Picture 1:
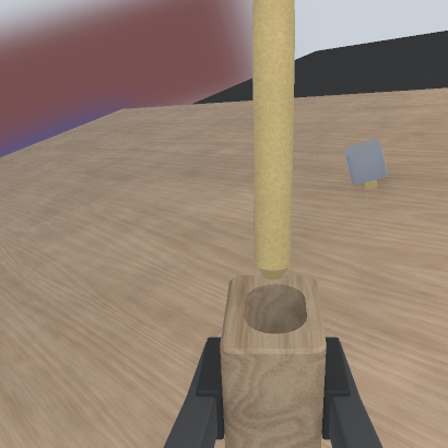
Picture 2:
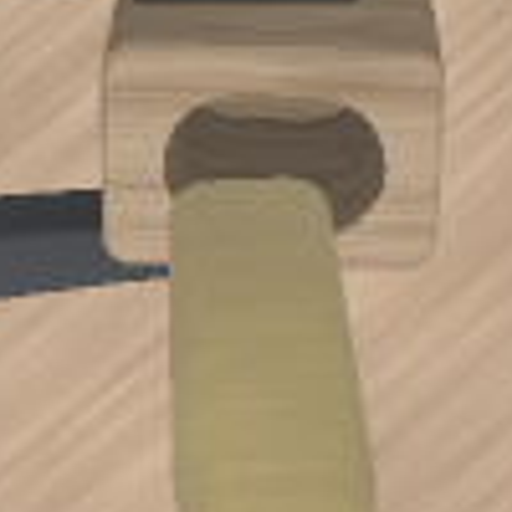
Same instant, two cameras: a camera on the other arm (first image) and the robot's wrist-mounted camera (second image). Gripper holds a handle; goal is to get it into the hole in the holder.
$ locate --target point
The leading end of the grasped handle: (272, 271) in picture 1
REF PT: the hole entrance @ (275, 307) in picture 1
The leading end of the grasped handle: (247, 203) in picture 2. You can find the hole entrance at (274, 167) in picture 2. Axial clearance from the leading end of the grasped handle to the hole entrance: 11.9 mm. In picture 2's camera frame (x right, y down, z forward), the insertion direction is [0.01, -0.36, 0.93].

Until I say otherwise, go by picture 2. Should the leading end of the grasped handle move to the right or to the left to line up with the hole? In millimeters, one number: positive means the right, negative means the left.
2.6

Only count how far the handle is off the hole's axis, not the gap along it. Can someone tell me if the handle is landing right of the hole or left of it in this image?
It's landing left of it.

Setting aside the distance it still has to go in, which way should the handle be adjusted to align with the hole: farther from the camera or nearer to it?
Farther

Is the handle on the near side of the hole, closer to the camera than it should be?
Yes

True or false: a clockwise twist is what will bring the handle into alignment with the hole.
True

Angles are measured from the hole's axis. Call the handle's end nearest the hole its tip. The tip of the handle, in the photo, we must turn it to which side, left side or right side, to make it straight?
right

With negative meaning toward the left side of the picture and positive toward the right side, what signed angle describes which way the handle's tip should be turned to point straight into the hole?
+3°
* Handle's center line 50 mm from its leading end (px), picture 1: (272, 52)
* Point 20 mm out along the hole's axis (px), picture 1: (275, 236)
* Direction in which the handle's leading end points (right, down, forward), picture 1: [0.00, 0.93, 0.36]
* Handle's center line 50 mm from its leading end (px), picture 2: (270, 445)
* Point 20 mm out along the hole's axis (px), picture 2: (273, 244)
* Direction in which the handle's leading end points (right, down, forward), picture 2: [-0.04, -0.37, 0.93]
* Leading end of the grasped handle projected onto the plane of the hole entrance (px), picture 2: (249, 159)
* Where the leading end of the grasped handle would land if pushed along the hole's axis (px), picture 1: (272, 312)

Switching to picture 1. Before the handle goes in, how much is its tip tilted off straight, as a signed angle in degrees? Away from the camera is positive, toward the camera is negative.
-3°

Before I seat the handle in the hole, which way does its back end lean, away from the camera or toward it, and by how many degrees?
Away from the camera, by 3 degrees.

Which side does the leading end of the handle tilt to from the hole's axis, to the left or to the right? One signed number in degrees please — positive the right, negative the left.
0
